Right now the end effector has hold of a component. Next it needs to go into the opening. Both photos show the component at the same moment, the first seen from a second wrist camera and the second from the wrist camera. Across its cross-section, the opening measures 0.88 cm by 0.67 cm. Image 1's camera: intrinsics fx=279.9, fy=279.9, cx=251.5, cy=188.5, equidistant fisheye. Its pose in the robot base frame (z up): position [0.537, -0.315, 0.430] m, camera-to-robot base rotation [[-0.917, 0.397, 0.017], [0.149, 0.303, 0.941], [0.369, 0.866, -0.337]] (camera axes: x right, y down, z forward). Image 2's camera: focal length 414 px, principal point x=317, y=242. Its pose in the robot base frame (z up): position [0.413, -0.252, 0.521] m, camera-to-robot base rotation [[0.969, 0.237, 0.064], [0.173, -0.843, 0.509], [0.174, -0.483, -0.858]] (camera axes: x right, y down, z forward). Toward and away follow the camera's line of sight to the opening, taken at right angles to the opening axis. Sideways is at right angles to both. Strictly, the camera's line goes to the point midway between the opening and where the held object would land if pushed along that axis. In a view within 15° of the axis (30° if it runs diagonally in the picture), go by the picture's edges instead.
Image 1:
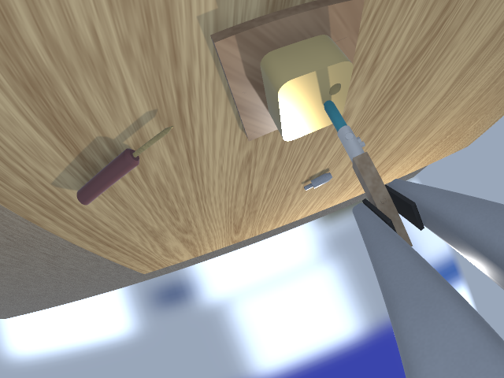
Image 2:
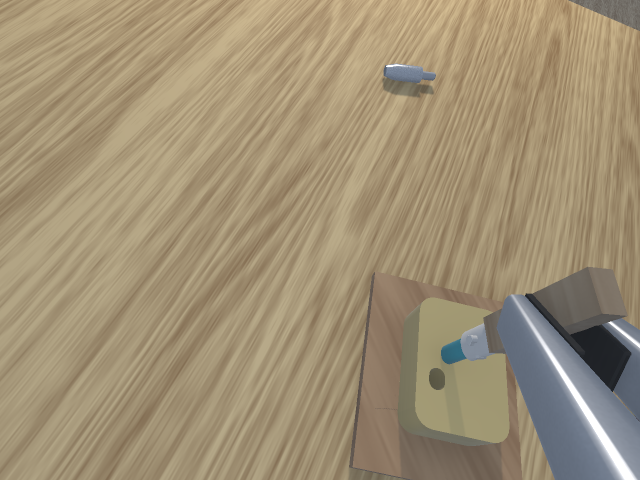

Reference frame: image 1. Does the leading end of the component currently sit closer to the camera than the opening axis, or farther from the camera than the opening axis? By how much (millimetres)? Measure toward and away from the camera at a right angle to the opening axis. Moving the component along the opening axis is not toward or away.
Farther, 7.9 mm
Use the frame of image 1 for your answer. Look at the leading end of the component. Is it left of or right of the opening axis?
Left
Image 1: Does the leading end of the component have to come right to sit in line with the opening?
Yes
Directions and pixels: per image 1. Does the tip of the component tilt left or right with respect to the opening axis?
Right
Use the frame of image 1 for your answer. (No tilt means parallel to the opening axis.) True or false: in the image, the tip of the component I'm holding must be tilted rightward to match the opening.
False
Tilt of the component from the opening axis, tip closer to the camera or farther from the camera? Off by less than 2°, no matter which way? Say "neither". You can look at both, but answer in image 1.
Farther
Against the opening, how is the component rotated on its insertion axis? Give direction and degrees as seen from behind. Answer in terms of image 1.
Anticlockwise 9.9°
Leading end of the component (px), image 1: x=327, y=104
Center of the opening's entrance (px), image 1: x=335, y=89
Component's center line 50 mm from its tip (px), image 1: x=374, y=188
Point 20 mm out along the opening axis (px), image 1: x=356, y=120
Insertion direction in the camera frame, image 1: [-0.37, -0.87, 0.34]
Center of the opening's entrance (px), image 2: x=437, y=378
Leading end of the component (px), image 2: x=446, y=355
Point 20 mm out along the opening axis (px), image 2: x=460, y=367
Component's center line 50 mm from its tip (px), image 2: x=525, y=323
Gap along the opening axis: 0.4 mm
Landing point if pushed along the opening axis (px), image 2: x=445, y=355
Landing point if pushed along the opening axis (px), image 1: x=327, y=103
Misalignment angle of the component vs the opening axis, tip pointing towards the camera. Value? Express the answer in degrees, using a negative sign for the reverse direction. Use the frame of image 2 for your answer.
1.0
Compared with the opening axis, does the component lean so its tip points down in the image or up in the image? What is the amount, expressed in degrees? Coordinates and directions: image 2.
Up, 3.7°
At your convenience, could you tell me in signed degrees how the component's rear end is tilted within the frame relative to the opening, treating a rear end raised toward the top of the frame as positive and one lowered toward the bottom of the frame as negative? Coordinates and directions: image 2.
-3.7°
